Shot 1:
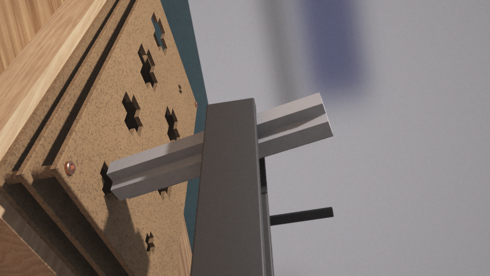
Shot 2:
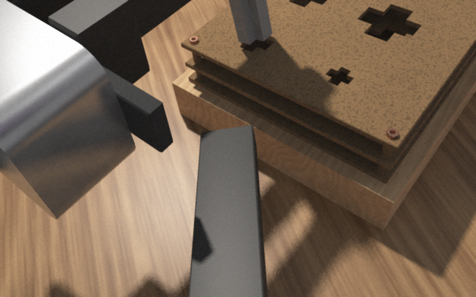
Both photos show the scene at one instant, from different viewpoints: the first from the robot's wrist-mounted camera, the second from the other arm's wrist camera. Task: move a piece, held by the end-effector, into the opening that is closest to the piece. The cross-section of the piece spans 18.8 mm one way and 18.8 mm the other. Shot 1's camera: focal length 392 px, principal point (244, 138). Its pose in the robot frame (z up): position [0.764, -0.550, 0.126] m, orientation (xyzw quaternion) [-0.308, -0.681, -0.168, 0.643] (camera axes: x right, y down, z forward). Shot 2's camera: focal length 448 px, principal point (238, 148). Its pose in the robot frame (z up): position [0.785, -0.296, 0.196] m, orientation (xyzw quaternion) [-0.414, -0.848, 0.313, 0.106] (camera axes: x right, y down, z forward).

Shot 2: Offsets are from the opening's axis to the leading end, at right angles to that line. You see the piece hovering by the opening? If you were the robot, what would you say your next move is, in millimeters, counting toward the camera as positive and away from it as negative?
-1 mm
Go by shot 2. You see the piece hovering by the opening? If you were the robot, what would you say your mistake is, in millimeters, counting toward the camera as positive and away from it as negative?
+1 mm
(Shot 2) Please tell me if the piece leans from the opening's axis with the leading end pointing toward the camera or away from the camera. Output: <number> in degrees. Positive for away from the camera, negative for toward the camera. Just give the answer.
-6.7
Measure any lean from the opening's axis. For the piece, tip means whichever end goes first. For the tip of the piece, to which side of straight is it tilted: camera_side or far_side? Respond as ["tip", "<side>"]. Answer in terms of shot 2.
["tip", "camera_side"]
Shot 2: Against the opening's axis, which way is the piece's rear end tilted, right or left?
left
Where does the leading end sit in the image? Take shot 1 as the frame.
(119, 180)
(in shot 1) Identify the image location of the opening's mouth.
(111, 180)
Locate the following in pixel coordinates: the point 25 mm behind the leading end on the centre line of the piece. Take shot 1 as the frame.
(165, 166)
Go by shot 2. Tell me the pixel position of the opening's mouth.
(256, 39)
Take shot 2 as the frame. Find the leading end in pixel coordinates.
(254, 34)
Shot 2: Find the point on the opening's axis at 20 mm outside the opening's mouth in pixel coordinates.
(254, 9)
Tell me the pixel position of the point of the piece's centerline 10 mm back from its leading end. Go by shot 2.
(251, 18)
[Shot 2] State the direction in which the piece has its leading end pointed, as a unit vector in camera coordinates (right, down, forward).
[0.21, 0.69, 0.69]
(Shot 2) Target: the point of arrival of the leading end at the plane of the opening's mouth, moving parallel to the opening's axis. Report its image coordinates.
(255, 40)
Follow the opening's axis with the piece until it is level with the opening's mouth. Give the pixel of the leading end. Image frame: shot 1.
(110, 182)
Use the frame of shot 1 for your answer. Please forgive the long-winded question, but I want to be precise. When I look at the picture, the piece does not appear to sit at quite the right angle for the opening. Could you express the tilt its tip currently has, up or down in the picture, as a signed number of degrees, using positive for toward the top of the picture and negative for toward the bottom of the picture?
-7.6°
